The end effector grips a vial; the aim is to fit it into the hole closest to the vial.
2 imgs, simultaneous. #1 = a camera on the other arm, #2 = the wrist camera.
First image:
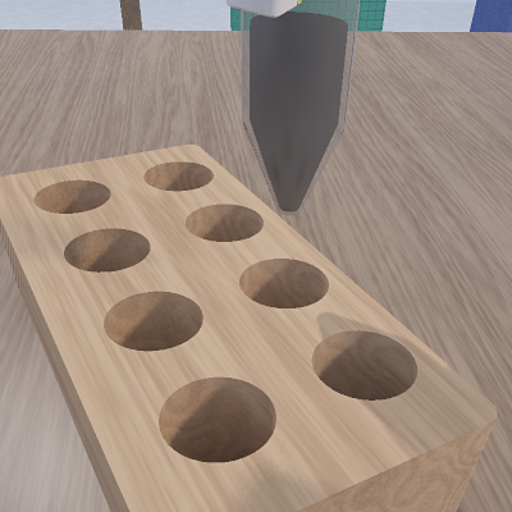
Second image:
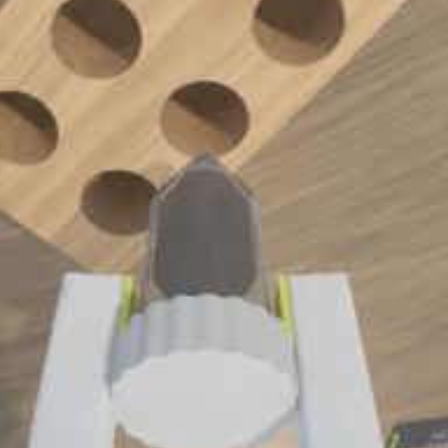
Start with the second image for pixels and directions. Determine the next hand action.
It's lined up and straight, so guide it straight in.
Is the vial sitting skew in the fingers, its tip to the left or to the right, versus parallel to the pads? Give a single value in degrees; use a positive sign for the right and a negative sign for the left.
0.0
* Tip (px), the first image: [289, 210]
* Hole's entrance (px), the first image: [284, 282]
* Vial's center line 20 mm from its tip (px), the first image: [293, 128]
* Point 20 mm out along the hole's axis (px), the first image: [287, 215]
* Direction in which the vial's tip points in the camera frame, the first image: [-0.03, 0.73, 0.68]
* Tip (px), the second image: [204, 163]
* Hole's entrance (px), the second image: [204, 121]
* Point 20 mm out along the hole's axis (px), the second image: [204, 159]
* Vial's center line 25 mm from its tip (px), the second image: [204, 224]
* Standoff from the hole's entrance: 21.5 mm
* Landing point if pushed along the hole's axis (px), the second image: [204, 121]
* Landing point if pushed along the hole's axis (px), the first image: [284, 282]
